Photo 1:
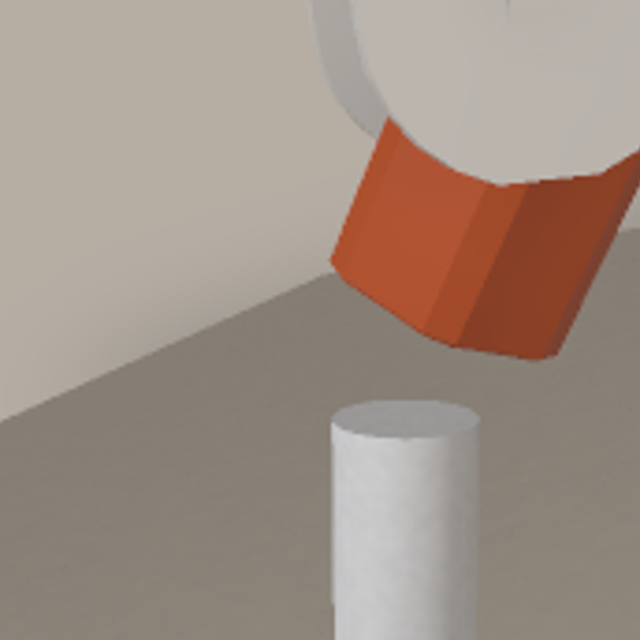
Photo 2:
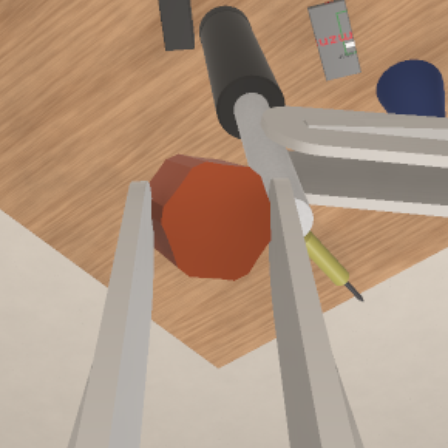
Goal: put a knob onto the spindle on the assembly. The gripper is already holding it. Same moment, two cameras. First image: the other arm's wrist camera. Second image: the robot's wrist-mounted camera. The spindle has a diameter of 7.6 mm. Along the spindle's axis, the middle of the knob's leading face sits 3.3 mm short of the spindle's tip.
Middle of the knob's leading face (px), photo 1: (445, 294)
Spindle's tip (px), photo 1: (405, 418)
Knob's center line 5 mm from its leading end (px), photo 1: (478, 221)
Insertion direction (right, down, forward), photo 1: [0.00, 0.96, 0.26]
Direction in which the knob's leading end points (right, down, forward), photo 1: [-0.38, 0.83, 0.41]
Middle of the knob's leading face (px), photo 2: (190, 205)
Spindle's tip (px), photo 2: (289, 220)
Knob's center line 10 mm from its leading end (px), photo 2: (210, 216)
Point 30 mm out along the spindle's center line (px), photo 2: (334, 355)
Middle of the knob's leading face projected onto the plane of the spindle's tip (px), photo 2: (189, 195)
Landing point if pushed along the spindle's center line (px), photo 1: (445, 348)
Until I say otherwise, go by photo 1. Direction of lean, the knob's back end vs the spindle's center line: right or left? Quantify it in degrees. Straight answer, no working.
22° right
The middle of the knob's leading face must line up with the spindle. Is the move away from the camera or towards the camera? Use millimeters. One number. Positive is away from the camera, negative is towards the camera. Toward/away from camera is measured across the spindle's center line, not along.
-16
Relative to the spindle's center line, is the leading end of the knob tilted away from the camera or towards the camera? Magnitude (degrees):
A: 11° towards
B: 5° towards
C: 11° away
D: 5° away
C
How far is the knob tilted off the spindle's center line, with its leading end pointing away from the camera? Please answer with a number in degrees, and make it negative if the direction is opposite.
11
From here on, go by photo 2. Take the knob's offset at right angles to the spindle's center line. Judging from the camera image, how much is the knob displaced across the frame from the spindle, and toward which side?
14 mm toward the left
